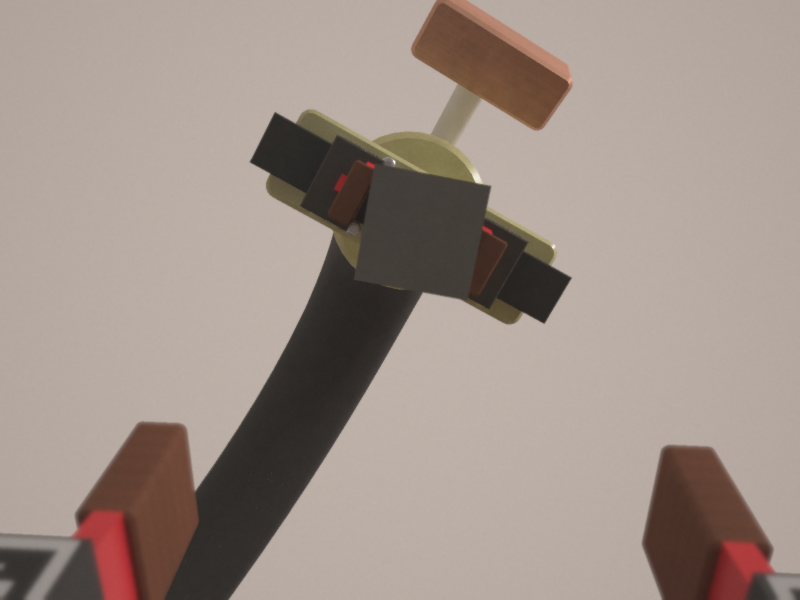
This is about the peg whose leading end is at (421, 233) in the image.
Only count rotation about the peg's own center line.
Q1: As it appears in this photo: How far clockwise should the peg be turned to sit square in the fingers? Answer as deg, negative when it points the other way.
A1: 18
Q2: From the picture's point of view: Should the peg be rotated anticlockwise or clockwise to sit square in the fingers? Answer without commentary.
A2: Clockwise
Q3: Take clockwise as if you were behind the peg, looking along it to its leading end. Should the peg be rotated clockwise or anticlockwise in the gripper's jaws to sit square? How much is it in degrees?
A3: 18 deg anticlockwise
